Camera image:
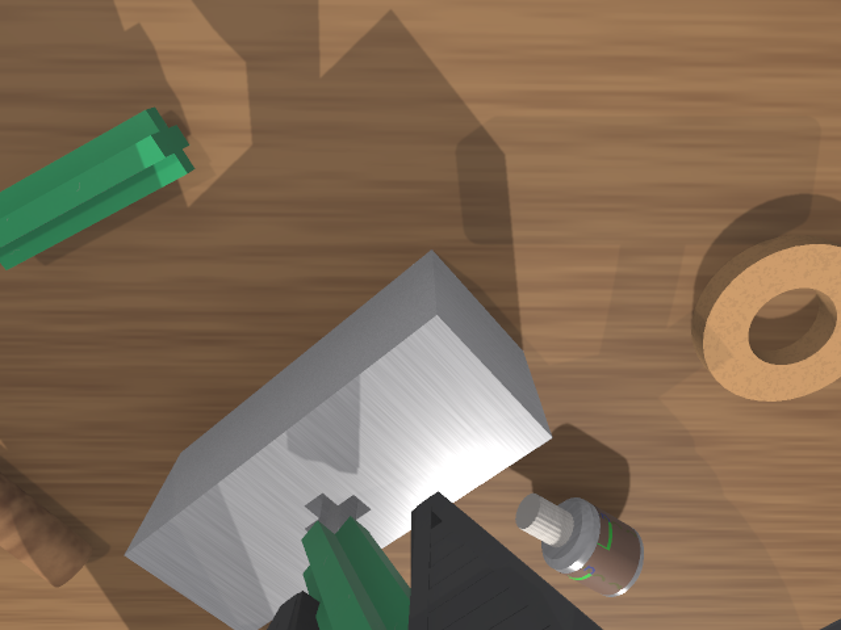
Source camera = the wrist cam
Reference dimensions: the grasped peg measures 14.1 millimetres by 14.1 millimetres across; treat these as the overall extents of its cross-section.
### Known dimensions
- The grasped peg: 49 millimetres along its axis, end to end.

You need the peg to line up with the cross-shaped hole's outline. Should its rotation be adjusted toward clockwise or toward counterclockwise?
It should be adjusted toward clockwise.
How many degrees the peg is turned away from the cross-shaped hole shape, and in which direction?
3° counterclockwise
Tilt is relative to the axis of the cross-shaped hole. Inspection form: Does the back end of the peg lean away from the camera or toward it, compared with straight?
The back end leans 31° toward the camera.
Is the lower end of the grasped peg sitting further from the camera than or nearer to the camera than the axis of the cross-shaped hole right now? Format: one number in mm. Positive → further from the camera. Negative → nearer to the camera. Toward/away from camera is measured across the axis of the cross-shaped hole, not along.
-2
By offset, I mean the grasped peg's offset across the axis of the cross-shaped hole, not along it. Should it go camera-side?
No.
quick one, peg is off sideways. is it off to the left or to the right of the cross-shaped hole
to the right
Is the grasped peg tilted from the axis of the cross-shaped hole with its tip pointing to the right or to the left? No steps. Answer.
left
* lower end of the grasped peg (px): (335, 551)
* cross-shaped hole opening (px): (337, 519)
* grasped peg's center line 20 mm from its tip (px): (355, 590)
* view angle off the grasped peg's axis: 20 degrees
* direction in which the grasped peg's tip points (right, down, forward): [-0.30, 0.05, 0.95]
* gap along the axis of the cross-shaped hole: 11 mm
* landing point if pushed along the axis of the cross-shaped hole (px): (341, 512)
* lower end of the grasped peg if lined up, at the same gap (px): (331, 558)
